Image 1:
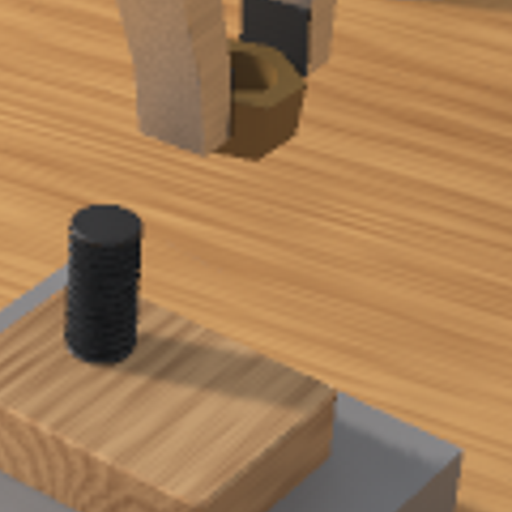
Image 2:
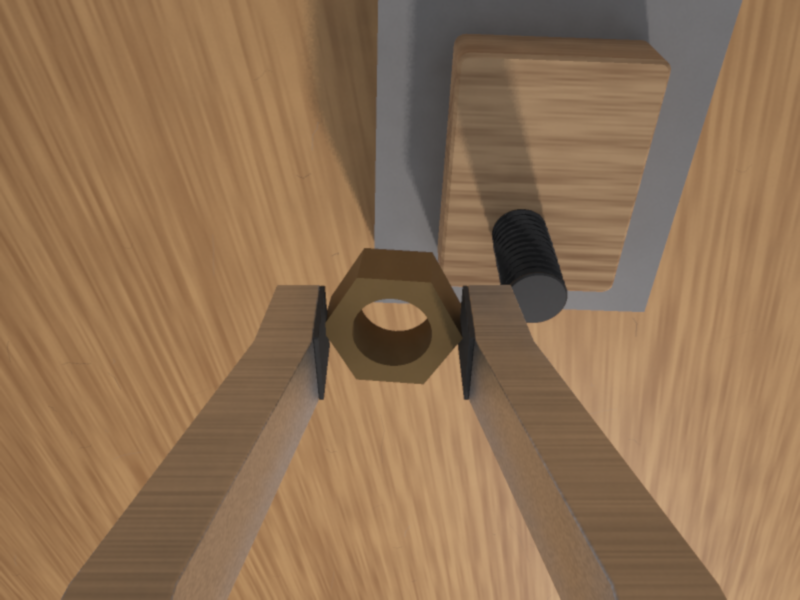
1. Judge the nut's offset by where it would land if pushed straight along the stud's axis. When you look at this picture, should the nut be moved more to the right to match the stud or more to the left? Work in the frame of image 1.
left
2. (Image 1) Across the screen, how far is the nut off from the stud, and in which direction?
24.6 mm to the right
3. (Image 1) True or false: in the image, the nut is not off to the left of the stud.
True
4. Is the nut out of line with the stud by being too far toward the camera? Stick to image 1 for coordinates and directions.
No
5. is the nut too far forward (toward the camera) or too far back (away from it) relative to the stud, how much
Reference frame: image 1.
too far back, 24.8 mm
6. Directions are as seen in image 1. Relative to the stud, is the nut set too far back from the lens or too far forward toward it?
Too far back from the lens, 24.8 mm.
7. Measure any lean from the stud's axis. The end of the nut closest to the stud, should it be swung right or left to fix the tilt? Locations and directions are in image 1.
It should be swung right.
